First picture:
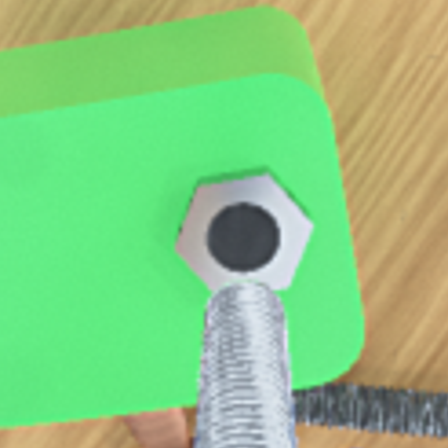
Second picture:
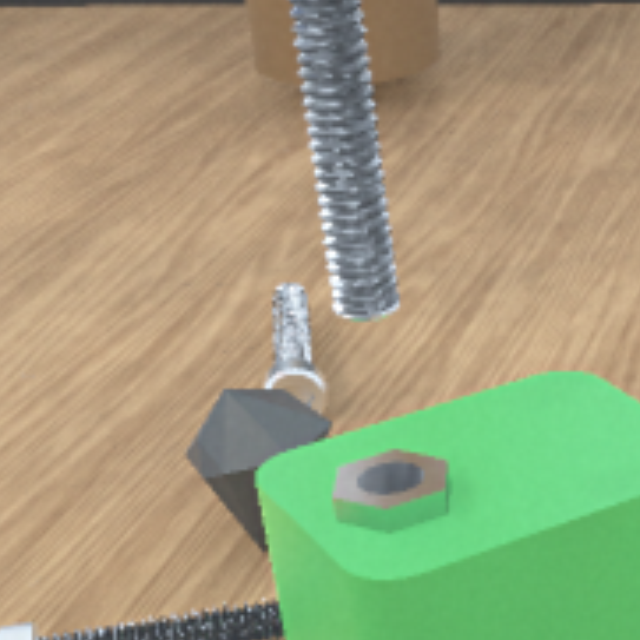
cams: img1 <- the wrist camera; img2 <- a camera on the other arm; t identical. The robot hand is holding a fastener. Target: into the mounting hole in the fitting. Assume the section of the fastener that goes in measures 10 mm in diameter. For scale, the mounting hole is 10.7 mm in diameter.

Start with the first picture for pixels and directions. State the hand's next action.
It's lined up and straight, so guide it straight in.
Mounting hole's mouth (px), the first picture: (243, 238)
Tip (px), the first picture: (244, 314)
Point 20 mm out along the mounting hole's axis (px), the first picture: (244, 290)
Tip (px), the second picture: (367, 309)
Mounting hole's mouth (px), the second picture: (390, 477)
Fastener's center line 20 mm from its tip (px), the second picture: (349, 176)
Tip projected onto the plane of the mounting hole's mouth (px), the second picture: (391, 478)
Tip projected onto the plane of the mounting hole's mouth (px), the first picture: (243, 236)

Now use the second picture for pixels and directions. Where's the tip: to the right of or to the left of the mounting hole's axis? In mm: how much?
0 mm
